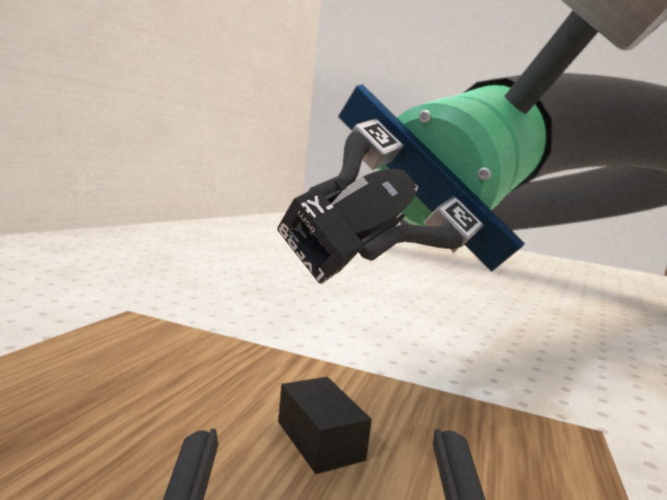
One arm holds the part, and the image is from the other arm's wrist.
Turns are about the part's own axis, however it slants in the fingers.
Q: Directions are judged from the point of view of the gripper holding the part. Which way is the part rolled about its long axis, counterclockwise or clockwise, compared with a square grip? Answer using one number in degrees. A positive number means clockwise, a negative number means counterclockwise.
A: -4

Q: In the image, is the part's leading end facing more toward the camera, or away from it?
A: Toward

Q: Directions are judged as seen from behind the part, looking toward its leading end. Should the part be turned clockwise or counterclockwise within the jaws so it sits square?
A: Clockwise
